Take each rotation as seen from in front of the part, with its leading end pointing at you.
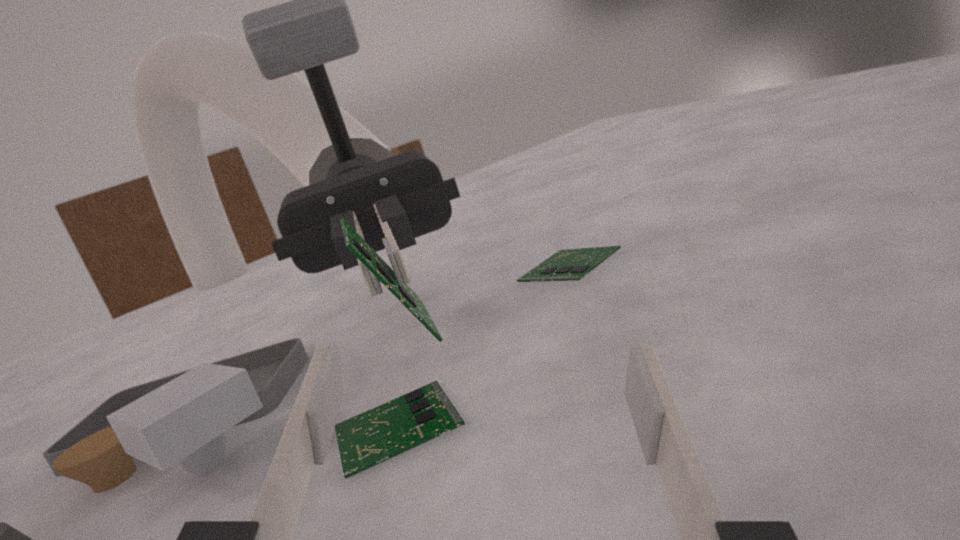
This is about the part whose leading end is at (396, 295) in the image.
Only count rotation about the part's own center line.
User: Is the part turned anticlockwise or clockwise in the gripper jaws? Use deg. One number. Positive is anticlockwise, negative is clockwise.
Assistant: 22

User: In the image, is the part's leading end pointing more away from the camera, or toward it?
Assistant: Toward

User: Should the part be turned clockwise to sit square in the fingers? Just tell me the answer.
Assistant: Yes
